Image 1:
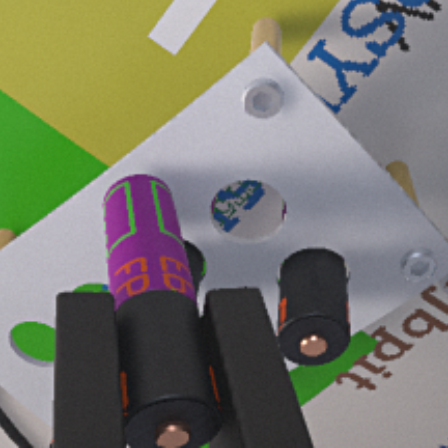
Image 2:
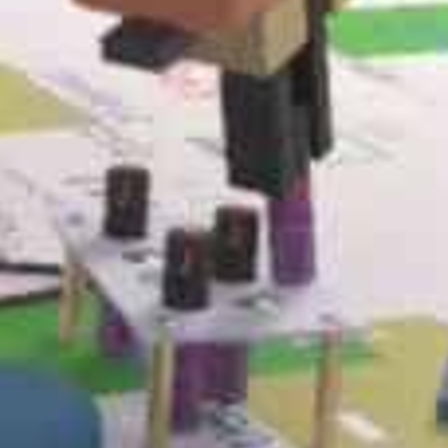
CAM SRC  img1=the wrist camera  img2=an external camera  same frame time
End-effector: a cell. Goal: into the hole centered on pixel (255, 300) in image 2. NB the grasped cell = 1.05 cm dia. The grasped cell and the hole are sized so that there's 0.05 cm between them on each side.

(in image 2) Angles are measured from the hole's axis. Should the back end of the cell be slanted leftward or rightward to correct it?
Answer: It should be slanted rightward.
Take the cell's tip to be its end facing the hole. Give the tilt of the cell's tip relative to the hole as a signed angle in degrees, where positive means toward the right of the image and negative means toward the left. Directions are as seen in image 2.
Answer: +7°
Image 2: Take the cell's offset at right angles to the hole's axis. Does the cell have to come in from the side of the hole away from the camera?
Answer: Yes
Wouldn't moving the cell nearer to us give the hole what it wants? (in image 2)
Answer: Yes
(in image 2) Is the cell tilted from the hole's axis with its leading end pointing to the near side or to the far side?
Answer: Far side
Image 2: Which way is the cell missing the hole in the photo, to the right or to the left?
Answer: It's missing it to the right.
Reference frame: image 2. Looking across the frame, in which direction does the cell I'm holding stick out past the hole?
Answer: To the right.
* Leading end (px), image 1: [137, 202]
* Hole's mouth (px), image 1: [248, 212]
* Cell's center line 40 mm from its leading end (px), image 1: [168, 401]
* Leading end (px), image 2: [293, 275]
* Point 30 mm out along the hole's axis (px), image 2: [266, 167]
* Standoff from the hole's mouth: 1.4 mm
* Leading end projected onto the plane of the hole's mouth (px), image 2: [293, 282]
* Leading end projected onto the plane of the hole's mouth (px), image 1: [139, 197]
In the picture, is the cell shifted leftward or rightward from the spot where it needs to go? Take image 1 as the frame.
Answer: It's shifted leftward.
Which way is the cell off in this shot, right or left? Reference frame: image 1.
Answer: It's off to the left.
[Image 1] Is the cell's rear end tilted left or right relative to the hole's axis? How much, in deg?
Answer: Right, 16°
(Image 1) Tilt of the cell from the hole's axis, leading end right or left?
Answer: Left
